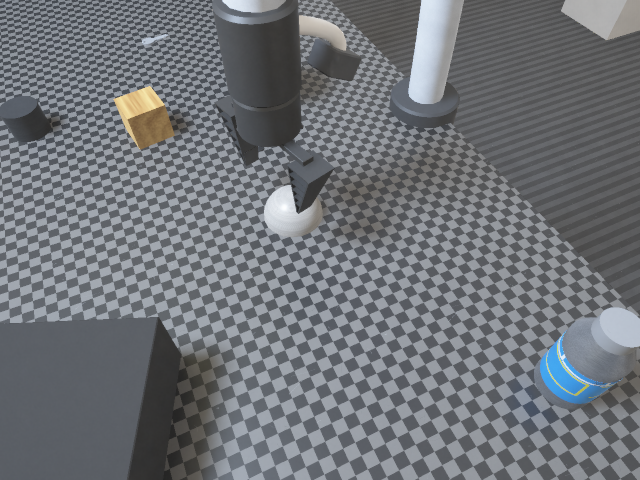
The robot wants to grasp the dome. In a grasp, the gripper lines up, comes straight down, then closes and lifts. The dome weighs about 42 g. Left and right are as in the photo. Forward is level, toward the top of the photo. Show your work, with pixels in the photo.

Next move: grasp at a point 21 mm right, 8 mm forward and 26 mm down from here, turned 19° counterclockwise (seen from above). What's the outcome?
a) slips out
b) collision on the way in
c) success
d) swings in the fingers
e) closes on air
Open fingertips: (266, 181) and (332, 210)
Their height above the table: 20 mm
Way in: clear.
The fingers overlap it by 12 mm from their tips.
They meet a corner or a slope.
That's too steep for friction to hold.
Answer: a
